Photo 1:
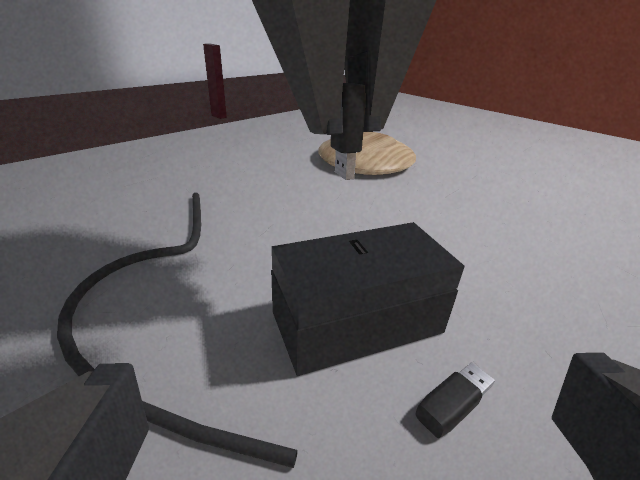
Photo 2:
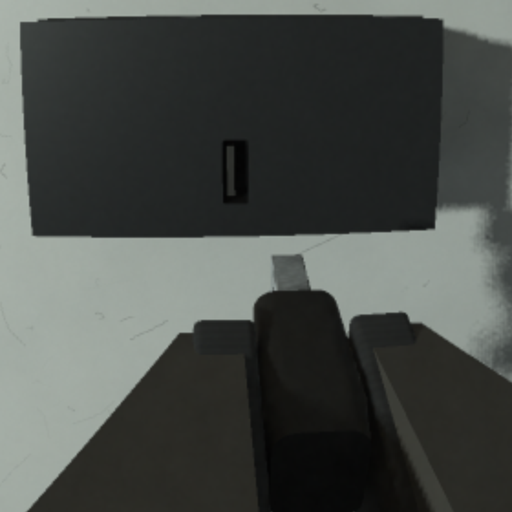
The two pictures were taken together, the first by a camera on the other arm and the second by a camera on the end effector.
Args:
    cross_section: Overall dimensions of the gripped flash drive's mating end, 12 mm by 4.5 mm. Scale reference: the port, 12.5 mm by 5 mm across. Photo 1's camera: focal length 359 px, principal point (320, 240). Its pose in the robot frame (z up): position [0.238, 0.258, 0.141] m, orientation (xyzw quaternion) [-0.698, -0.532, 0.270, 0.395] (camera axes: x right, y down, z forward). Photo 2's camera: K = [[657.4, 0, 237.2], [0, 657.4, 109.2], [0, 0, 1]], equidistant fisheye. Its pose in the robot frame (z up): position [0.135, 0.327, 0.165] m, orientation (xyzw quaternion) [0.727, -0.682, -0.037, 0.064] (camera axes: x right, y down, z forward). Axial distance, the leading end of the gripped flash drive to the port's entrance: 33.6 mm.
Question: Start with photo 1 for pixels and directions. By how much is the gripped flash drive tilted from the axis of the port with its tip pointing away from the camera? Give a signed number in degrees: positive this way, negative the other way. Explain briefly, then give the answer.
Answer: If it were straight, the gripped flash drive would be seen about 68° from end-on
It's seen about 72° from end-on
Its back end leans 72 - 68 = 4° farther from the camera, so its tip points closer to the camera
So: -4
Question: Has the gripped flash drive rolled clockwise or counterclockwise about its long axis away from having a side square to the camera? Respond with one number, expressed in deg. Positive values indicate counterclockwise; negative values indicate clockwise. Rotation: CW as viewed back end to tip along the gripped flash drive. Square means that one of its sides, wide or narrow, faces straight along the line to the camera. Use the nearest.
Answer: 26
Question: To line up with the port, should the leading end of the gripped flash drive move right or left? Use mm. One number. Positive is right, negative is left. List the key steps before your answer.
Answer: Tip at (344, 175), port at (358, 246)
Gap along the axis ≈ 33.6 mm
Pushed straight in, it lands at (338, 238)
Its miss has a component of 20.1 px left
Scale that way ≈ 2.03 px/mm
Offset = 20.1 / 2.03 = 9.9 mm
So: 9.9
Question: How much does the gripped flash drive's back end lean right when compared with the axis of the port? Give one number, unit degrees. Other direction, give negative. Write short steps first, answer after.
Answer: Tip at (344, 175)
30 mm back along its center line: (348, 105)
If it were straight, that would be at (350, 106)
The difference has a component of 2.2 px left
At about 2.45 px/mm, that's 2.2 / 2.45 = 0.9 mm
Its back end leans asin(0.9 / 30) = 2° that way, so its tip points right
So: -2
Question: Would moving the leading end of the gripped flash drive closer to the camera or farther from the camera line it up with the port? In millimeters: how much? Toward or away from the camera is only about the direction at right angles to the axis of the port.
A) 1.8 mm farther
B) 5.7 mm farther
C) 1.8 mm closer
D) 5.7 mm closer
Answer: D
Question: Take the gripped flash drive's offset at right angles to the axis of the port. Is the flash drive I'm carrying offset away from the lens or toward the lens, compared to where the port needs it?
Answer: It's offset away from the lens.
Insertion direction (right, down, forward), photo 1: [-0.04, 0.84, 0.54]
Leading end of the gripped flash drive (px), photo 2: (285, 291)
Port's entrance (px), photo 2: (235, 172)
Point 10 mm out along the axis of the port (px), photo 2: (237, 185)
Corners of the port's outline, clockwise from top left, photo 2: (222, 140), (248, 139), (248, 203), (222, 204)
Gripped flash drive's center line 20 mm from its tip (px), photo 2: (300, 372)
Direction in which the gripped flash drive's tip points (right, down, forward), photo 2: [-0.02, -0.23, 0.97]
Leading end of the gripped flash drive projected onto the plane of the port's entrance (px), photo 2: (267, 220)
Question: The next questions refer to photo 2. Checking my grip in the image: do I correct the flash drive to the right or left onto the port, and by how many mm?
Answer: Left, 4.2 mm
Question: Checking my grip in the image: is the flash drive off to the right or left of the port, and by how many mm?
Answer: Right, 4.2 mm
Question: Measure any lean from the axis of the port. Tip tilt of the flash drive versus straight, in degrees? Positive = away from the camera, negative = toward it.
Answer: -5°
